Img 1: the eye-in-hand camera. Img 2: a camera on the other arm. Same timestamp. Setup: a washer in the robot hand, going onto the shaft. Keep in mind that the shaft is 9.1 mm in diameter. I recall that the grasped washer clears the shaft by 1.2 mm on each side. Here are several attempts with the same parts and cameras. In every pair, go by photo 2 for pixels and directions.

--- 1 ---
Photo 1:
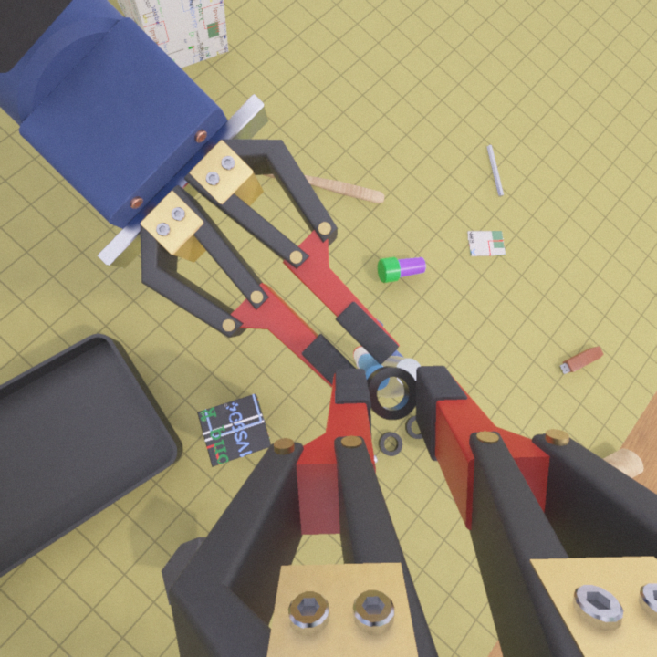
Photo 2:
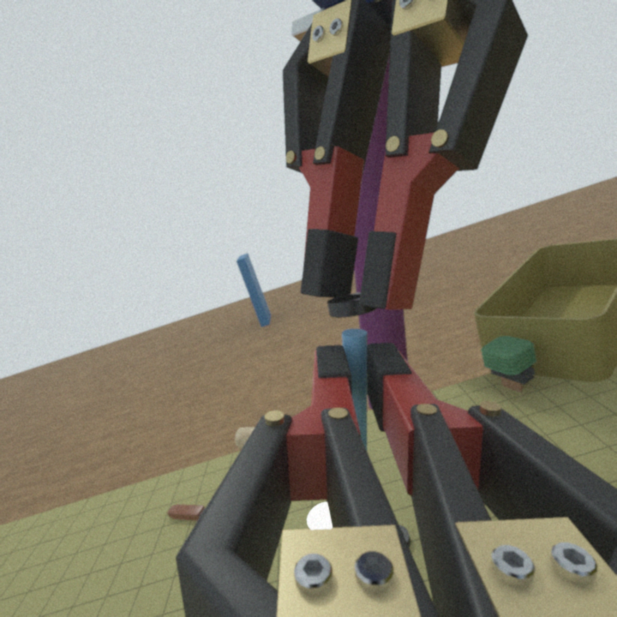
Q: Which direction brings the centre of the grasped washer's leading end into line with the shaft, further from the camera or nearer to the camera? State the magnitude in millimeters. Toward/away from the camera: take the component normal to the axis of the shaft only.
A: nearer, 5.3 mm
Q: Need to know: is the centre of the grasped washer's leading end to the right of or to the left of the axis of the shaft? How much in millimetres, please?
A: left, 0.3 mm
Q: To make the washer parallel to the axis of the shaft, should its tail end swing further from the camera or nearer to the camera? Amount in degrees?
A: nearer, 6.2°
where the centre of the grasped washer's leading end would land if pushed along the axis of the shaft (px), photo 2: (353, 327)

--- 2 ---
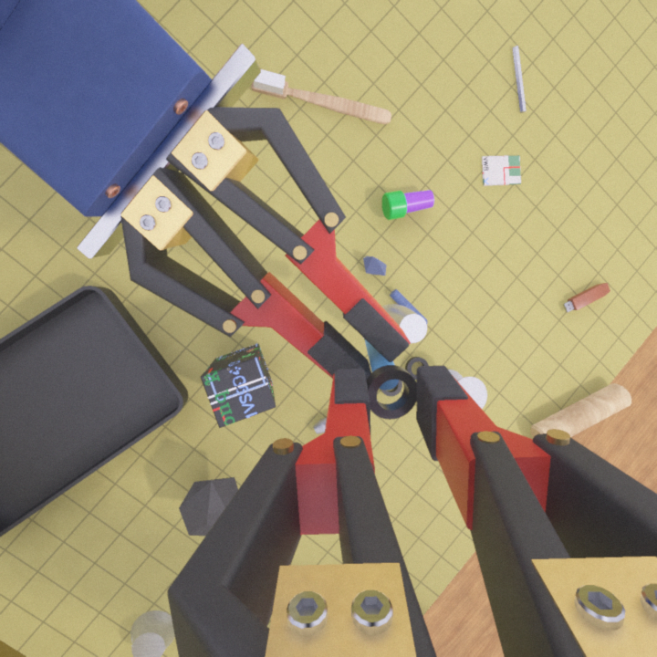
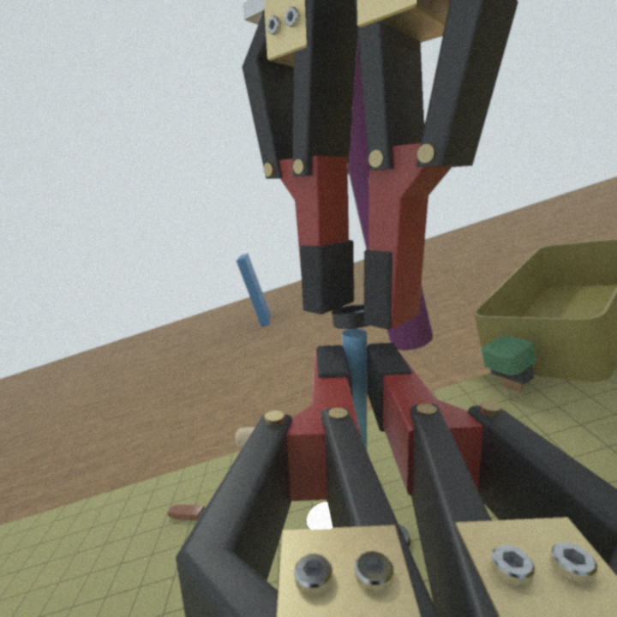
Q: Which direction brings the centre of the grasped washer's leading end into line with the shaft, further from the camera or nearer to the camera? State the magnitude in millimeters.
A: nearer, 2.4 mm
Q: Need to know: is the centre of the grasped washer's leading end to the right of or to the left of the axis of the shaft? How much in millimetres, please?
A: right, 1.4 mm
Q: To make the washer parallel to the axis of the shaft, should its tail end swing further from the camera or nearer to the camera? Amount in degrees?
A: nearer, 6.4°
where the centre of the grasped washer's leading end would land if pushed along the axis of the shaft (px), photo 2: (358, 330)

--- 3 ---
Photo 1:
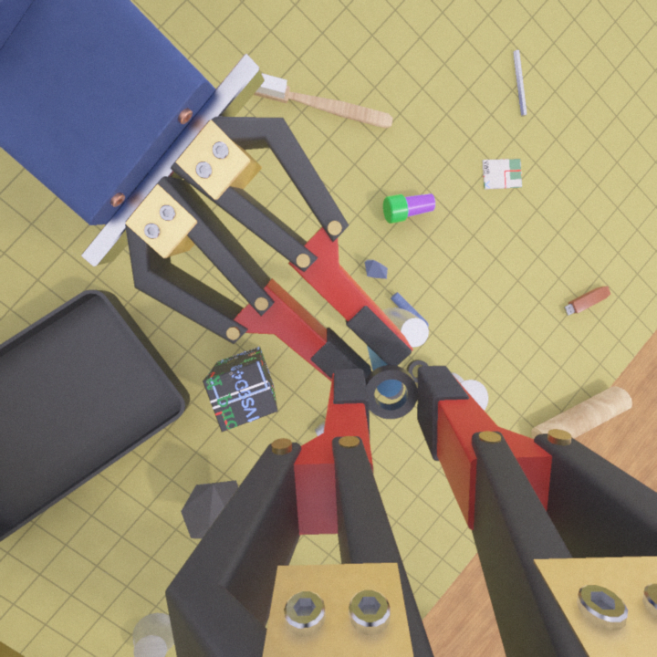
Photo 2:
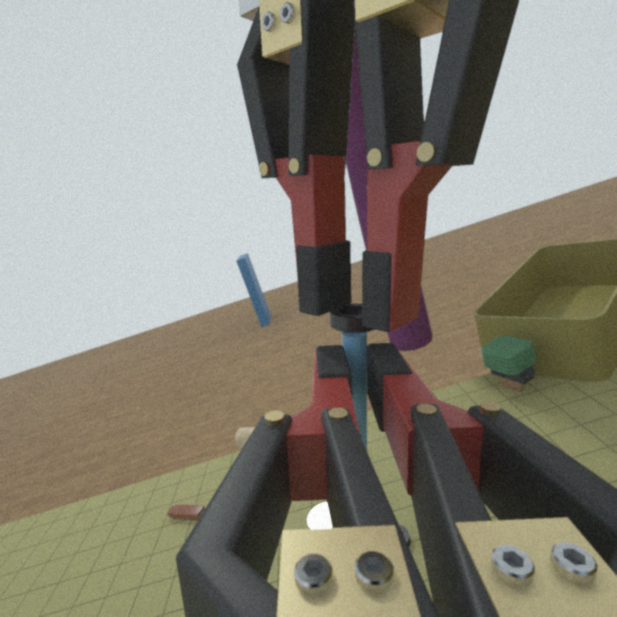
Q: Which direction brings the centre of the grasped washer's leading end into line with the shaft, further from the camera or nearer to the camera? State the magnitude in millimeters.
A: further, 0.2 mm
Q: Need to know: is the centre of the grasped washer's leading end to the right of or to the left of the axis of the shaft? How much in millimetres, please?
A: right, 0.2 mm
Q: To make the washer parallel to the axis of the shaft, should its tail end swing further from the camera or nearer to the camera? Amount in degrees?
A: 0.0°
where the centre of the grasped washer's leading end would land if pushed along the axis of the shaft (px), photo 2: (355, 333)
